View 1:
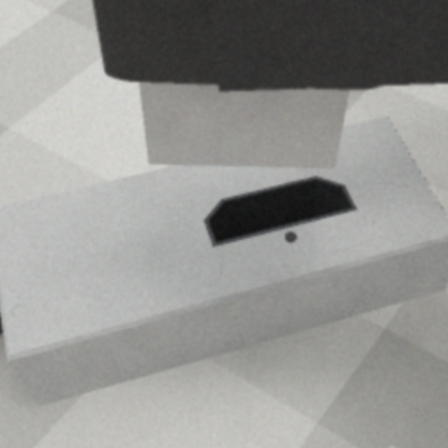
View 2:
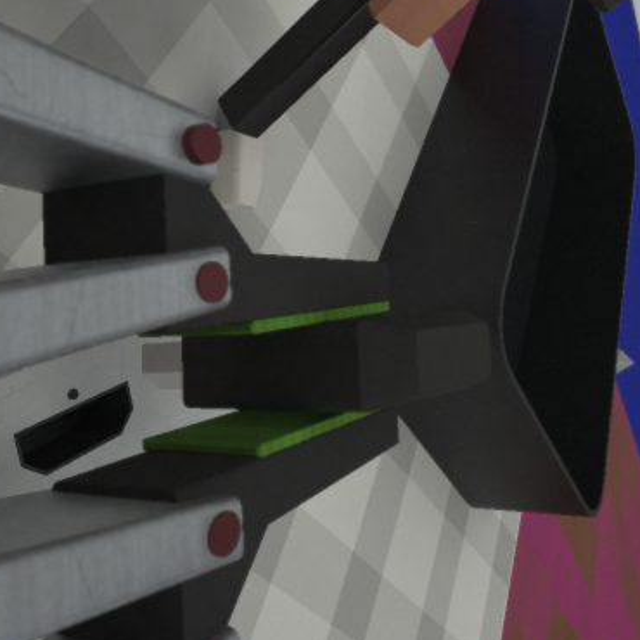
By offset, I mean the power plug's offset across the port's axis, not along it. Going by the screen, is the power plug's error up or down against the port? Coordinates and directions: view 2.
The error is up on the screen.

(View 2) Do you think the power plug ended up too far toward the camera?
No

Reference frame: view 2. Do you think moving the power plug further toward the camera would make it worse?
No

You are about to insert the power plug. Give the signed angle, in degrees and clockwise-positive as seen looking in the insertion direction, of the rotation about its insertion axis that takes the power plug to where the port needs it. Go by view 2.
-14.7°

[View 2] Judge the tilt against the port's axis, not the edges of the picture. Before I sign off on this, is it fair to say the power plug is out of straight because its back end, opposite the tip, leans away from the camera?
No

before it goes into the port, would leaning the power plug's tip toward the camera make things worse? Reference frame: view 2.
no
